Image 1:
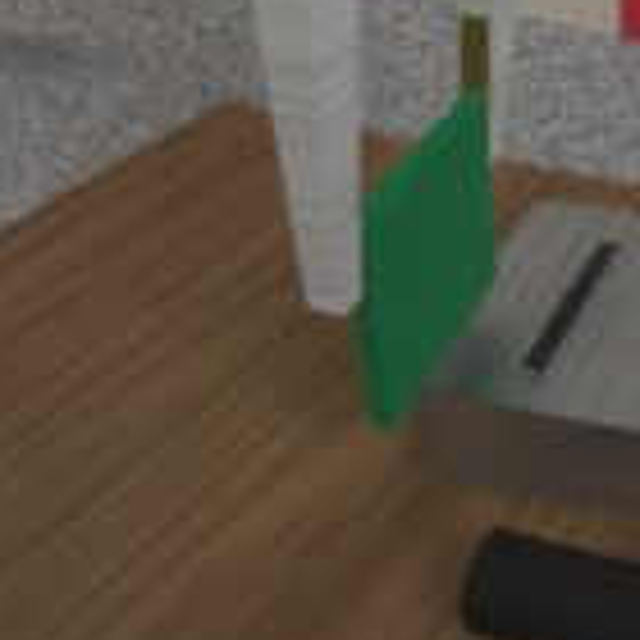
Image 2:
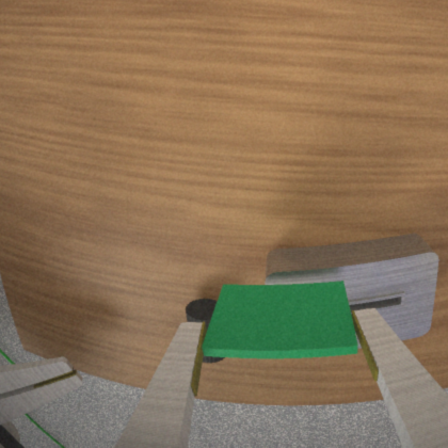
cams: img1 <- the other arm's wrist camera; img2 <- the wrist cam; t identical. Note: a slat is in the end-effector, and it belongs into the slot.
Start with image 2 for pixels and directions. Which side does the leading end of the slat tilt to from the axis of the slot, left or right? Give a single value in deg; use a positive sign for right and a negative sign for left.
3

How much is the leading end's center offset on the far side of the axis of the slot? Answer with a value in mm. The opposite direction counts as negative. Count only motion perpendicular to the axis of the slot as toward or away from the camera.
-20
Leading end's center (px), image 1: [439, 346]
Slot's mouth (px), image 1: [573, 301]
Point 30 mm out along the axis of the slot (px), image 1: [572, 169]
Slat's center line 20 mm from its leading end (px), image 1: [429, 258]
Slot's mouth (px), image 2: [347, 309]
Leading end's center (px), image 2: [283, 288]
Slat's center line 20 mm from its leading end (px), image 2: [281, 316]
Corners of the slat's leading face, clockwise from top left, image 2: [223, 283], [343, 280], [343, 288], [224, 291]
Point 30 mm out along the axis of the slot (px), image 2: [360, 352]
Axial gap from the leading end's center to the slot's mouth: 3 mm
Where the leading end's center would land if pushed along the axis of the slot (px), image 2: [283, 284]
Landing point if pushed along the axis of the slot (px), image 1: [440, 358]

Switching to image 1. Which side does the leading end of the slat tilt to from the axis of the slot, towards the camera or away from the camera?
Away

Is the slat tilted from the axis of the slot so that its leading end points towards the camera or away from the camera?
Away
